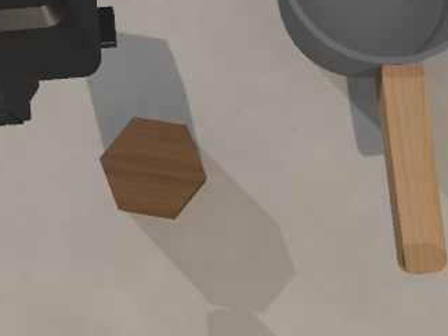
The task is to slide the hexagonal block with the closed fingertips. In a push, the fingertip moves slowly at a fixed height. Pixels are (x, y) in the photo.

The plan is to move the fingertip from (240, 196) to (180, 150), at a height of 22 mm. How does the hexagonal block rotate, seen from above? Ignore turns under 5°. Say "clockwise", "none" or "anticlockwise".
anticlockwise
